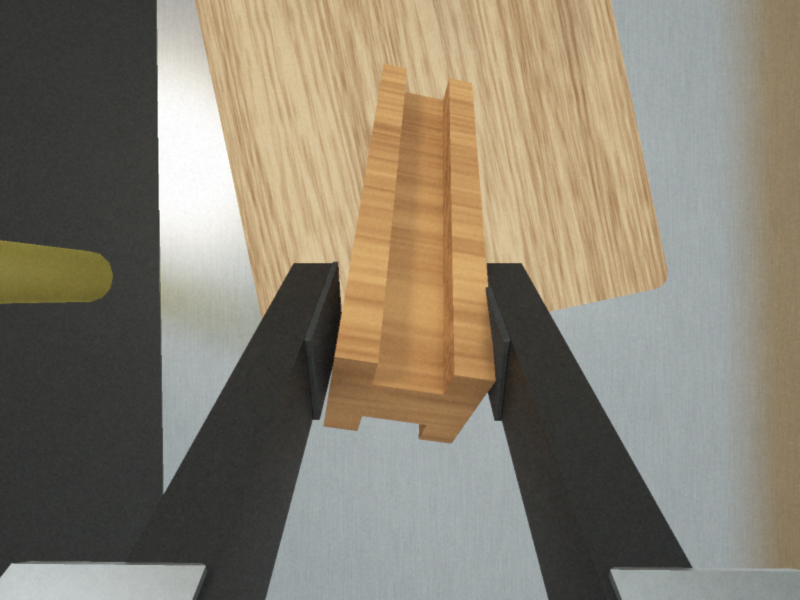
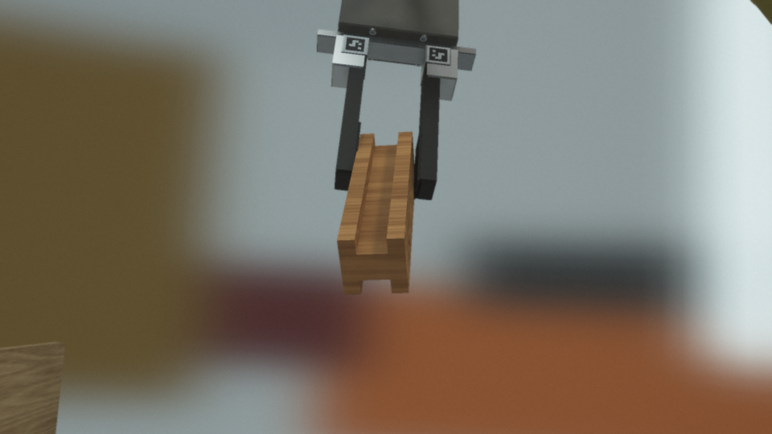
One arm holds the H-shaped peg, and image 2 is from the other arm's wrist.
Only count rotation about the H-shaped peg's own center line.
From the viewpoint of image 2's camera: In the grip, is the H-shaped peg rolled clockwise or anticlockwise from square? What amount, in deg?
Anticlockwise, 12°
